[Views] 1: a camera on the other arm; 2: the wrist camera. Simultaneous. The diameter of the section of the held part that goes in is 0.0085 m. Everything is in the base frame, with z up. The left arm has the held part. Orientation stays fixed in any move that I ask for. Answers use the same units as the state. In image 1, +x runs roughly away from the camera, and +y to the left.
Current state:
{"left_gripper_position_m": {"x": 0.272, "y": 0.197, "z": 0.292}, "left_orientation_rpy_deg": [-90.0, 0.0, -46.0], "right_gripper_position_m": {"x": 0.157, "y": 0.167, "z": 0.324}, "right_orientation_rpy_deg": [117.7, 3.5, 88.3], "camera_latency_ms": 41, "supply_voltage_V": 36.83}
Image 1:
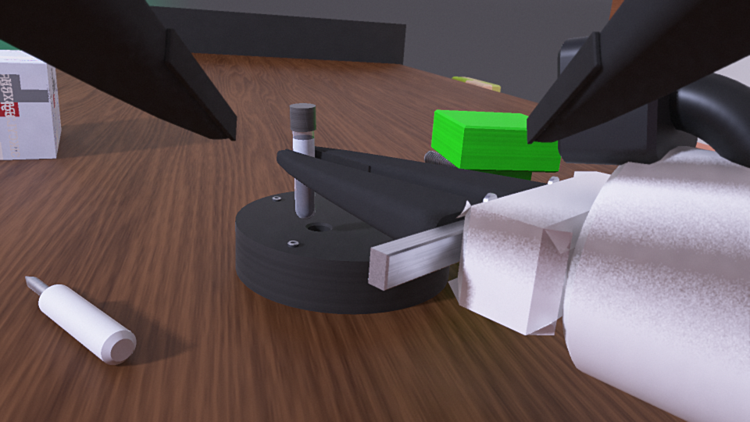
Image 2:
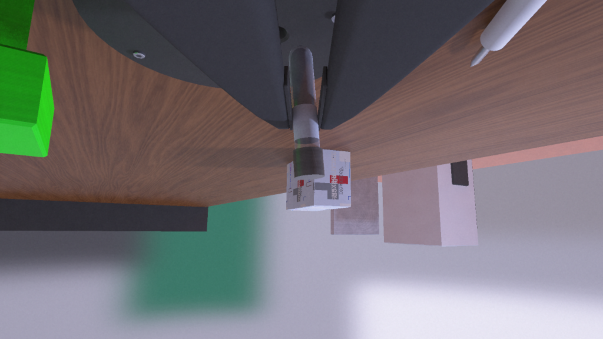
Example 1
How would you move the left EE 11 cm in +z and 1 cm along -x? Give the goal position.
{"x": 0.262, "y": 0.197, "z": 0.402}

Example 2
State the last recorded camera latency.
41 ms
